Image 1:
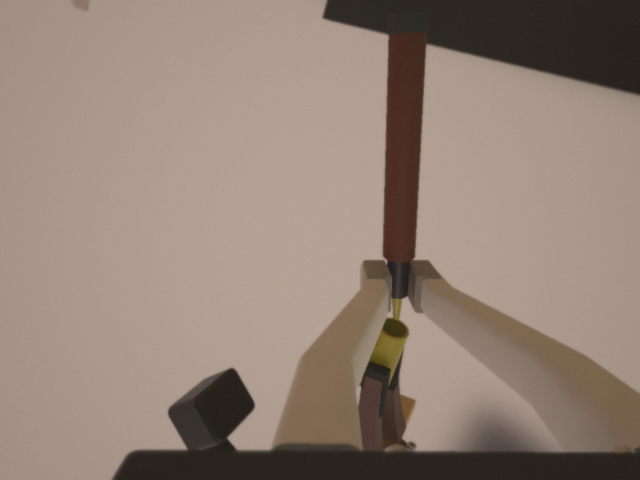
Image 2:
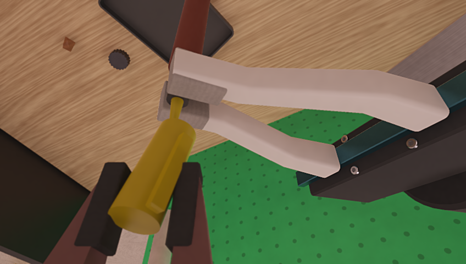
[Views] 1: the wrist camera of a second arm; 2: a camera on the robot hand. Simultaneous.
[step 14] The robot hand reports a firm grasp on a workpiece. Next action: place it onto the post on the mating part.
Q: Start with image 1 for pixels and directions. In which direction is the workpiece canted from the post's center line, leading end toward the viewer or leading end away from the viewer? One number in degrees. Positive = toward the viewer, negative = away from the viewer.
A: 11

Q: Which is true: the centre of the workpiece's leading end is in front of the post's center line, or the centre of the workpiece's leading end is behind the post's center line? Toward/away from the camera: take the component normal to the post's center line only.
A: in front

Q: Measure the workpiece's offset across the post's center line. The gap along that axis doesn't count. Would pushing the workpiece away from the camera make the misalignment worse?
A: No

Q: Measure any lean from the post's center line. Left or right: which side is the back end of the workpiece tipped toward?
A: Left

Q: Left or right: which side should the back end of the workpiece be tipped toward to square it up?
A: Right
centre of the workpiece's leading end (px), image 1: [394, 327]
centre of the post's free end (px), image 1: [396, 318]
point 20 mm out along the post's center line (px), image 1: [394, 360]
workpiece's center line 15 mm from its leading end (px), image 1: [384, 353]
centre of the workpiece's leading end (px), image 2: [178, 132]
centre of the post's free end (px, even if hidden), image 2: [172, 124]
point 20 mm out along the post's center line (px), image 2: [161, 179]
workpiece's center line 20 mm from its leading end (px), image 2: [155, 178]
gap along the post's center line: 3.1 mm
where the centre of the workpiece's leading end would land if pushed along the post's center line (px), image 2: [179, 124]
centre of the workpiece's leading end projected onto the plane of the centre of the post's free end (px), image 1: [394, 320]

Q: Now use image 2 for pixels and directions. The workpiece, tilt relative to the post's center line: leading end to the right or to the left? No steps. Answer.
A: right

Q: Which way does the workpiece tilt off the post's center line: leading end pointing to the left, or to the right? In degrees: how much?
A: 11° right
